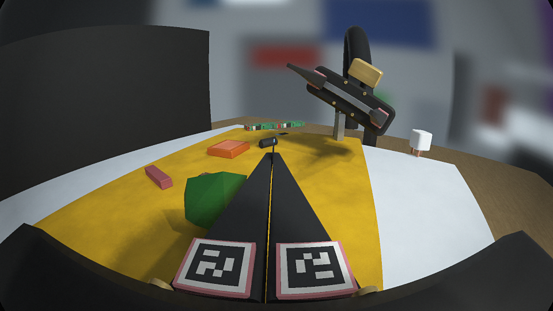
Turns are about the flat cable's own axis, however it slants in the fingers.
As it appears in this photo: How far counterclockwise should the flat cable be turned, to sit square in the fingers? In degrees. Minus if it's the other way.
6.8

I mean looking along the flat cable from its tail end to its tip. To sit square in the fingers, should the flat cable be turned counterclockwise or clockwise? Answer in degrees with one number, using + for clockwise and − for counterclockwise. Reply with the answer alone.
-6.8

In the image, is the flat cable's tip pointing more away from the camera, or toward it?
away
